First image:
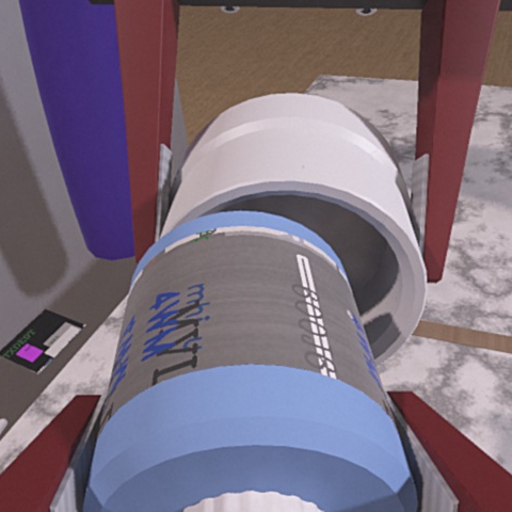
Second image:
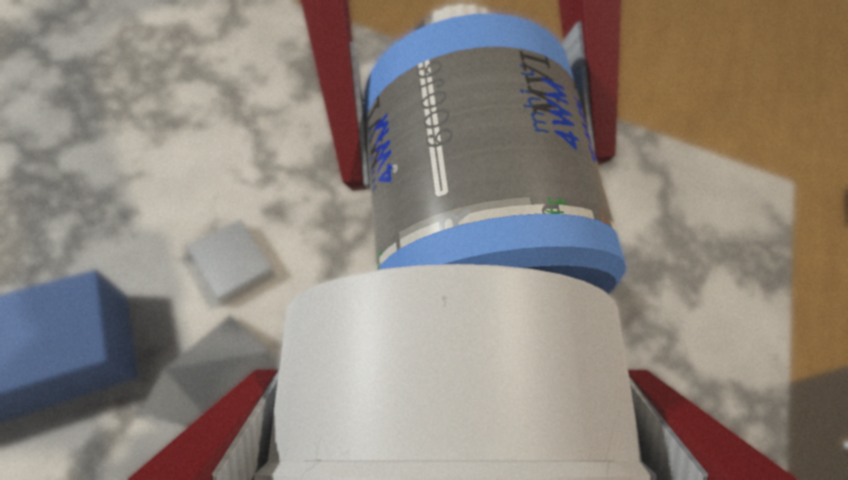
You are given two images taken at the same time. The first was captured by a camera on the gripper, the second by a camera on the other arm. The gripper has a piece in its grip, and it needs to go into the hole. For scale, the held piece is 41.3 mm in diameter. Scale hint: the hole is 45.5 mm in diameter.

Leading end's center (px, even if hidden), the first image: (238, 298)
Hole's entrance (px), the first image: (284, 301)
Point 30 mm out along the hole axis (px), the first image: (281, 430)
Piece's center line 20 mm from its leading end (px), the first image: (242, 377)
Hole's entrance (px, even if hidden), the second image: (450, 321)
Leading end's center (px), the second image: (502, 305)
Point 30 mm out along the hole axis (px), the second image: (447, 170)
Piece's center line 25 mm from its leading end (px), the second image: (480, 177)
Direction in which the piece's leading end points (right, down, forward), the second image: [0.11, 0.92, -0.38]
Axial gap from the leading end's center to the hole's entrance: 2 mm
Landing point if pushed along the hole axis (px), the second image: (503, 318)
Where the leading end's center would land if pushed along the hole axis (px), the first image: (239, 291)
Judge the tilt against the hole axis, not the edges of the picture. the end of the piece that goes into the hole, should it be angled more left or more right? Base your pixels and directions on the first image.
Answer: right
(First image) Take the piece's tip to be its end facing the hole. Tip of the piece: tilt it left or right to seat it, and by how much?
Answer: Right by 7°
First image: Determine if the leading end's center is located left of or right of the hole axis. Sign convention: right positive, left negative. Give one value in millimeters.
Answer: -9
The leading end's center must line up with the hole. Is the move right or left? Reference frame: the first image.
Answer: Right
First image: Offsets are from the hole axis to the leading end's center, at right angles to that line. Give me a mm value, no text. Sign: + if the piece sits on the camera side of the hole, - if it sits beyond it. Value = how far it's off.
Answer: 2
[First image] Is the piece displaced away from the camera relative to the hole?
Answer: No
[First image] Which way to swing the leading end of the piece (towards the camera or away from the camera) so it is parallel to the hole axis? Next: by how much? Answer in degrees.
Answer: Towards, 1°
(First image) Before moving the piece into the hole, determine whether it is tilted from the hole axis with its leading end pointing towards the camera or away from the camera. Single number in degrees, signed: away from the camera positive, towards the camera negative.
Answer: 1
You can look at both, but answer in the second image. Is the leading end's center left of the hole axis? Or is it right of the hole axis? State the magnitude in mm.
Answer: Right, 9 mm
